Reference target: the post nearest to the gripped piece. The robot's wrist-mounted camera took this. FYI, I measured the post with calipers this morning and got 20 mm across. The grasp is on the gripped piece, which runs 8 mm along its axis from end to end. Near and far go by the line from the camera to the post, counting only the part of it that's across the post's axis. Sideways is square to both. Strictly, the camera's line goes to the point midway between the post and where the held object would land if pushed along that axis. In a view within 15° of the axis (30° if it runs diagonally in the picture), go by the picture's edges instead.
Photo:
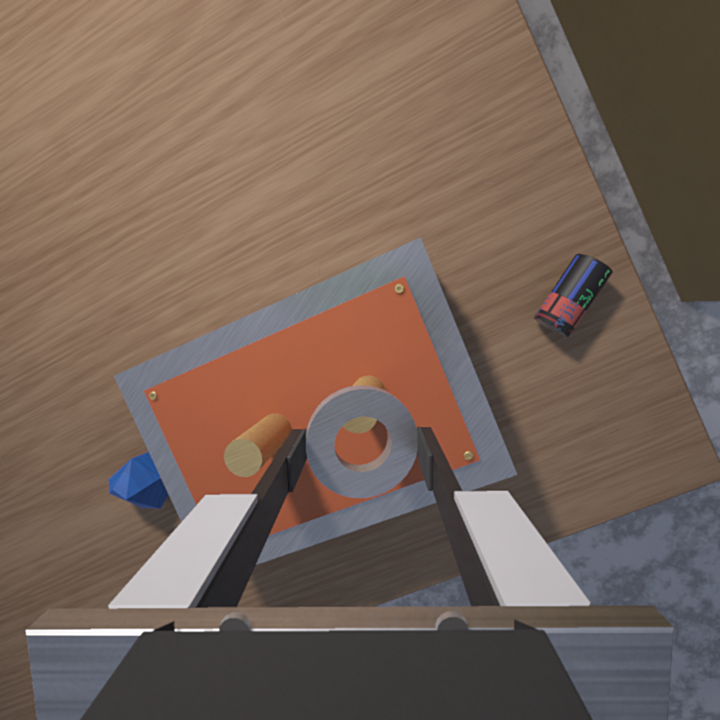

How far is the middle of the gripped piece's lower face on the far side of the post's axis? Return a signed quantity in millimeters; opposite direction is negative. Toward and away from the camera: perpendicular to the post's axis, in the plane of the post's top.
5.4

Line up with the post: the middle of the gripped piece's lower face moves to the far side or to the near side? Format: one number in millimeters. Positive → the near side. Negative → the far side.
5.4

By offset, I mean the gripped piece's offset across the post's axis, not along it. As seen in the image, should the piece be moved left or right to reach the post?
Left

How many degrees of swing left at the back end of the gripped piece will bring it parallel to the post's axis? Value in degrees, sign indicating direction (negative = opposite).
14

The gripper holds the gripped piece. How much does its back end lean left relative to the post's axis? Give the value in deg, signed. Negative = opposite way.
-14

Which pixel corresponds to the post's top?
(357, 413)

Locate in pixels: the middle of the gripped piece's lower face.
(360, 438)

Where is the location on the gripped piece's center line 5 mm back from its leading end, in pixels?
(362, 442)

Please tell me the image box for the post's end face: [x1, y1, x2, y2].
[336, 392, 377, 433]

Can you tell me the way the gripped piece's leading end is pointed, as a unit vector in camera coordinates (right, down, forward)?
[-0.14, -0.14, 0.98]

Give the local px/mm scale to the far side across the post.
2.0

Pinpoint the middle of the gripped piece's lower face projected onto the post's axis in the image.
(352, 421)

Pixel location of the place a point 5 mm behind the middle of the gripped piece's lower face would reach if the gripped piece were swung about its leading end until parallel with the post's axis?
(359, 441)

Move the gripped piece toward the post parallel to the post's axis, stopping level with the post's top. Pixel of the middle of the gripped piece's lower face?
(364, 428)
